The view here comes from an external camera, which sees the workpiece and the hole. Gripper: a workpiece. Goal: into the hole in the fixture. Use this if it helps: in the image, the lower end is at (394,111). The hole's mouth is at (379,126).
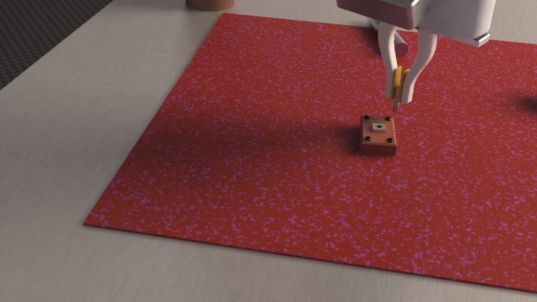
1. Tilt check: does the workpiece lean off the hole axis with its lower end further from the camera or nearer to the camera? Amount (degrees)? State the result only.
2° further
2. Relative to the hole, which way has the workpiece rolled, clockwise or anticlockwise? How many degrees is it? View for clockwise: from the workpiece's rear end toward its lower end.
Hard to tell from this view: somewhere between 74° clockwise and 15° anticlockwise. A closer look or another angle would help.
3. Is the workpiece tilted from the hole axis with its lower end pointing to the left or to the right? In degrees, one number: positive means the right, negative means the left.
-4
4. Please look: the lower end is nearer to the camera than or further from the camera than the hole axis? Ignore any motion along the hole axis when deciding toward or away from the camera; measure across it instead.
further
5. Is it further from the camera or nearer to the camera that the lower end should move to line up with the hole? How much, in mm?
27.3 mm nearer
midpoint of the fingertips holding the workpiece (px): (397,99)
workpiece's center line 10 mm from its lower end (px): (397,101)
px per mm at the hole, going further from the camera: 0.6
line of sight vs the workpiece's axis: 59°
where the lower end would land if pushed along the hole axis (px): (394,113)
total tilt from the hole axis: 5°
